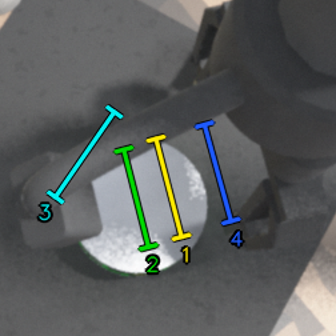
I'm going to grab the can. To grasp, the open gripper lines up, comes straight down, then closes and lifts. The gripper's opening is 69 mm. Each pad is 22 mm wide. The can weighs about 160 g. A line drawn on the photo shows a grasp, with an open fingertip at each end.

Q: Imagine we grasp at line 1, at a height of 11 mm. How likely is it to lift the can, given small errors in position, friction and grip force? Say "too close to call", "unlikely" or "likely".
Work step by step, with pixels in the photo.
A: Open fingertips: [156, 138] and [181, 236]
Way in: a finger hits the can at [171, 235].
Answer: unlikely
